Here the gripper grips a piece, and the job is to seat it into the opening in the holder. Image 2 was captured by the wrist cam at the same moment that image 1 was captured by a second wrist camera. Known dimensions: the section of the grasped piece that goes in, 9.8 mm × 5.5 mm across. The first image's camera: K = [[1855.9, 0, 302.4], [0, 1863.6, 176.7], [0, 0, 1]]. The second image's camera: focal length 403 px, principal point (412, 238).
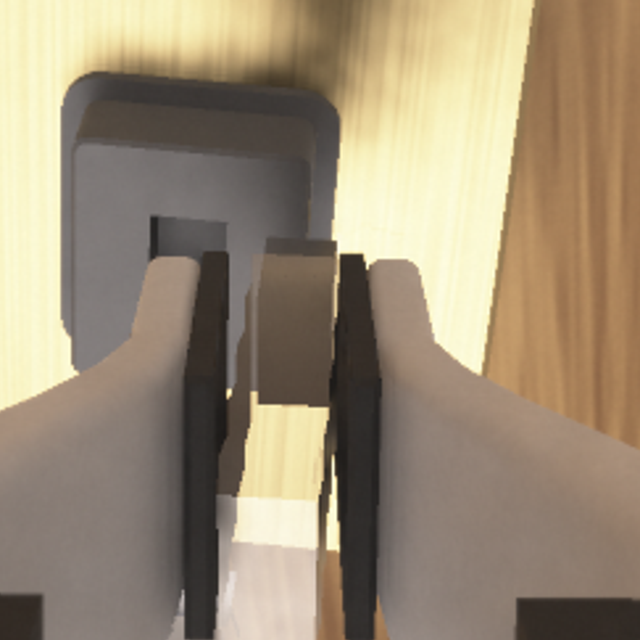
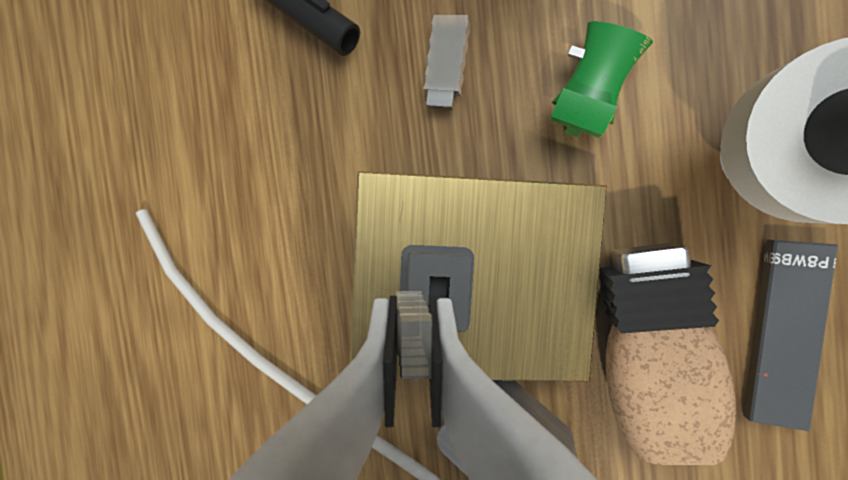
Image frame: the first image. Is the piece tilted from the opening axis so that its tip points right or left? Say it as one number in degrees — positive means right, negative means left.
0
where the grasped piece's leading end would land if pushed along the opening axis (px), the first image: (306, 245)
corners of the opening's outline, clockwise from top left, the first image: (150, 215), (227, 222), (221, 329), (147, 322)
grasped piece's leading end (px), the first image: (301, 288)
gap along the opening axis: 6.2 mm
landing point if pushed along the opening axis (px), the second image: (406, 304)

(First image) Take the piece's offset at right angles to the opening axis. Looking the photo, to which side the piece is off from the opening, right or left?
Right

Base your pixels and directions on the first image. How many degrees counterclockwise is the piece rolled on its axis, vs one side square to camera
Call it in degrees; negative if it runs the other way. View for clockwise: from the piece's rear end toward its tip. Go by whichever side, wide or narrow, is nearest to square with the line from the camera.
5

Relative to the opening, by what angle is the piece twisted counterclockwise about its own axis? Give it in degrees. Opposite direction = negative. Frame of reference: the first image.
3

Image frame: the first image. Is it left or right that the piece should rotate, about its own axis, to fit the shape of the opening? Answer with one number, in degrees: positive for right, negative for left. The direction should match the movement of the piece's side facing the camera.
3
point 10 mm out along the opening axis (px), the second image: (443, 301)
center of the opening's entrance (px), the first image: (186, 273)
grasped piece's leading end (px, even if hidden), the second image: (407, 310)
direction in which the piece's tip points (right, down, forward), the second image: [-0.07, -0.08, 0.99]
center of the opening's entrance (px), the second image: (439, 293)
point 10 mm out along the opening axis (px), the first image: (171, 343)

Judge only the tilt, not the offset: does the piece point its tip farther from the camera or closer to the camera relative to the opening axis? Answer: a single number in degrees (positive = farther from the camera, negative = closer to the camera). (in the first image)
0
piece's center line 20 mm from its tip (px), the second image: (412, 331)

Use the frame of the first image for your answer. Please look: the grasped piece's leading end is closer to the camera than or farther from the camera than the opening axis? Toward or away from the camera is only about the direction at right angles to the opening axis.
closer

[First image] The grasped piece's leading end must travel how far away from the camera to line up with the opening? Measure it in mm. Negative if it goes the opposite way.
4.6
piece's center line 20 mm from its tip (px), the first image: (282, 449)
